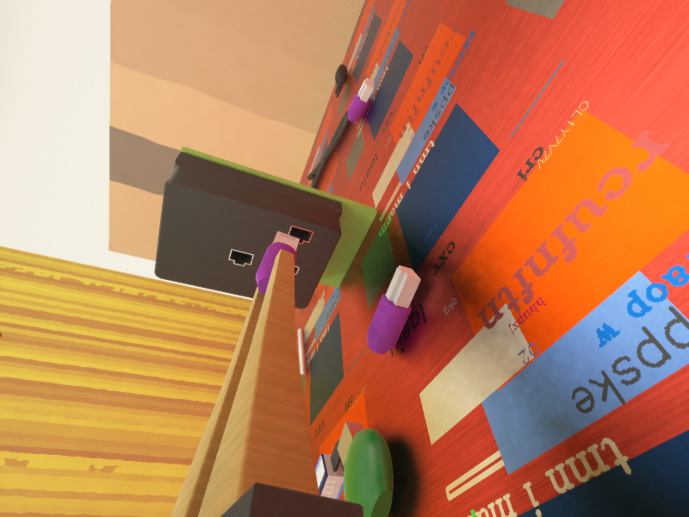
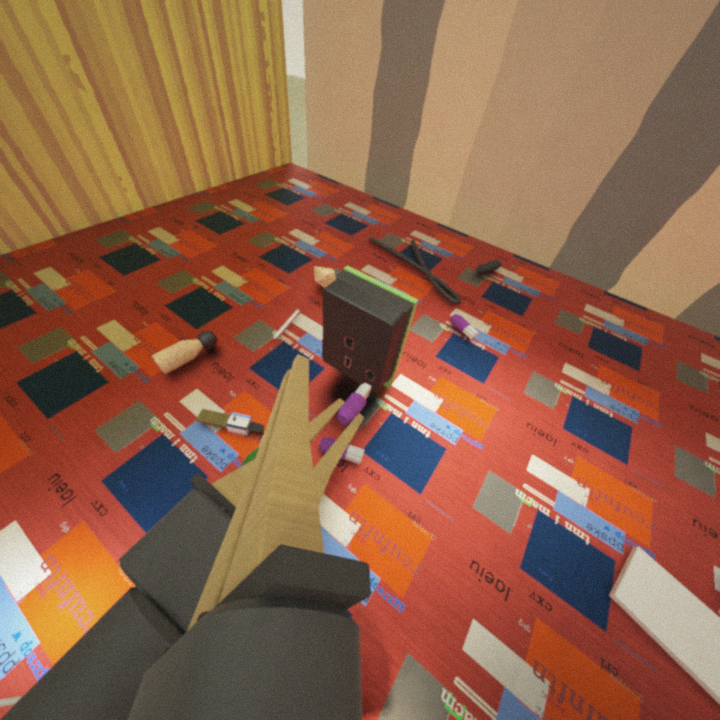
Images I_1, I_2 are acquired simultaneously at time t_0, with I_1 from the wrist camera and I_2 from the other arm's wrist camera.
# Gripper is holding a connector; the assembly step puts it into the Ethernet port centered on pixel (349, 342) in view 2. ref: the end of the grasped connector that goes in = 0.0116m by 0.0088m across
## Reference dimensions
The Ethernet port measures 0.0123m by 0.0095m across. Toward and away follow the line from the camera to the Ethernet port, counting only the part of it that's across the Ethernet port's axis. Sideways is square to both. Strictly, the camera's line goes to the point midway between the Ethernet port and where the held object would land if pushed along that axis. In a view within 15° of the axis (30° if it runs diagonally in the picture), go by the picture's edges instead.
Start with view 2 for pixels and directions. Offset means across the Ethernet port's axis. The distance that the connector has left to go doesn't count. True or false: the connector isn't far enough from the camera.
False
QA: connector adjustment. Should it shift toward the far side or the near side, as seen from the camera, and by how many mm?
Near side, 5.0 mm
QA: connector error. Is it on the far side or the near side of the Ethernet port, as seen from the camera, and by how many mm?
Far side, 5.0 mm
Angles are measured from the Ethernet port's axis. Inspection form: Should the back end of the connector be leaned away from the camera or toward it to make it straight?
The back end should be leaned 10° away from the camera.
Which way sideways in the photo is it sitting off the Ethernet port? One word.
right
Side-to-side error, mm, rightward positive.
39.1 mm
